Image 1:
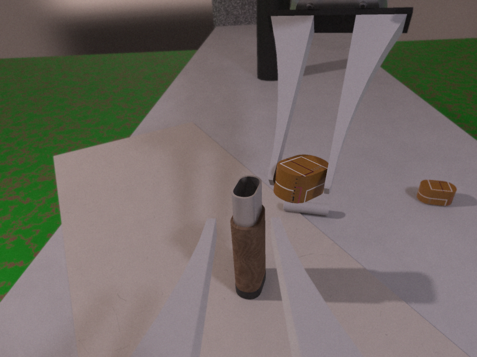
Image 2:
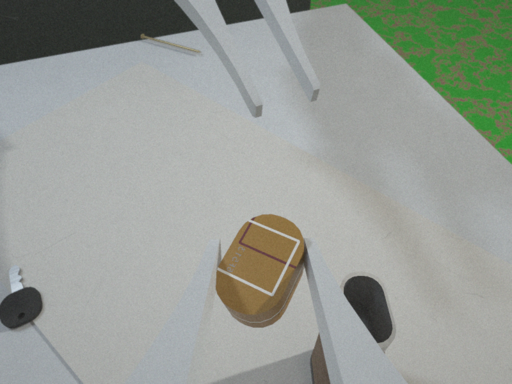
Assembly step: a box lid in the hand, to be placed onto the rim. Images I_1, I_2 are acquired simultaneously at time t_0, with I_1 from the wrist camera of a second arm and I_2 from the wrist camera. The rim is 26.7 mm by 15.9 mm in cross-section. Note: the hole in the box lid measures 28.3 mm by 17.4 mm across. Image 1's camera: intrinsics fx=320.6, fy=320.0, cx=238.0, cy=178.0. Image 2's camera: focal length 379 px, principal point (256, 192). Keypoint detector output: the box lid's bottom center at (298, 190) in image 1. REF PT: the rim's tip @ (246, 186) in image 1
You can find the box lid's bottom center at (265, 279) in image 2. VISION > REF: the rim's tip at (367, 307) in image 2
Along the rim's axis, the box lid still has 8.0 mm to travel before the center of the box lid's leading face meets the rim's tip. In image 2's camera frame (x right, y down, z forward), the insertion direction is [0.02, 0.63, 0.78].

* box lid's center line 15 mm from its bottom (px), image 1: (303, 167)
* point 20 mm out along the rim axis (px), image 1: (245, 159)
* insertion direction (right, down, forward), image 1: [0.05, 0.84, 0.54]
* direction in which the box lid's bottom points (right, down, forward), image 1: [-0.08, 0.88, 0.47]
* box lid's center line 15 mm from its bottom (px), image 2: (260, 262)
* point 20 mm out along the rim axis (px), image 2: (381, 281)
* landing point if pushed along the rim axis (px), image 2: (265, 289)
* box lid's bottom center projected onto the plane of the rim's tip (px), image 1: (298, 201)
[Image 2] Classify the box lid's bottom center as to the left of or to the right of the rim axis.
left
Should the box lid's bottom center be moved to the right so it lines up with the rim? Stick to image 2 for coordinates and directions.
yes
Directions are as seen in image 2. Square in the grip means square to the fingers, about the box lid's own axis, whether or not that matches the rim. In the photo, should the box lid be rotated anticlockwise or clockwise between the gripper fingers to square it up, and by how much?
It should be rotated 28° anticlockwise between the fingers.
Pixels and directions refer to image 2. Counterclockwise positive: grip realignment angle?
+28°
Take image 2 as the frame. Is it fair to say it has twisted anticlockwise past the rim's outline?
No
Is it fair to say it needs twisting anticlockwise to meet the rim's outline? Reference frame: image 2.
Yes
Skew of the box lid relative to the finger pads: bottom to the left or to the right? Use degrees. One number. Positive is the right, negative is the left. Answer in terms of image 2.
6
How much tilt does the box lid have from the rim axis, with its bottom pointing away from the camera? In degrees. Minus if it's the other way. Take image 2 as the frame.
8
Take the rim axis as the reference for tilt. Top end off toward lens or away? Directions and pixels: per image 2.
toward
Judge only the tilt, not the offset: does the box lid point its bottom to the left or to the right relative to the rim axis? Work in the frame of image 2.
right
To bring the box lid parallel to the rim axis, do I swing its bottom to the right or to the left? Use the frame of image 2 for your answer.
left
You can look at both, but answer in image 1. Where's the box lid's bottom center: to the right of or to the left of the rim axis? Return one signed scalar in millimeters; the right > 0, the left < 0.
31.3
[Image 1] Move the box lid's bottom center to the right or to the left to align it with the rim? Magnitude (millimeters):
left, 31.3 mm
